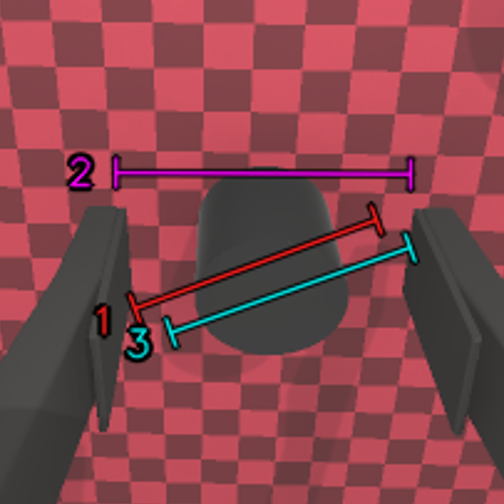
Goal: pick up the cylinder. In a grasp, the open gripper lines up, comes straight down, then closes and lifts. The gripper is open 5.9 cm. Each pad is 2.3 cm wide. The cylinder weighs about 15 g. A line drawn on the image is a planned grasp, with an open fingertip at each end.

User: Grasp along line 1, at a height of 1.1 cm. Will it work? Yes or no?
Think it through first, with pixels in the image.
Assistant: Open fingertips: (134, 308) and (376, 219)
Way in: clear.
The fingers overlap it by 1.1 cm from their tips.
Width at the pads: 3.1 cm
Once gripped, the pads press on it head-on.
Weight: about 15 g
Center of mass: (267, 256), 0.1 cm horizontally from the middle of where it's gripped
The pads can hold that.
Answer: Yes
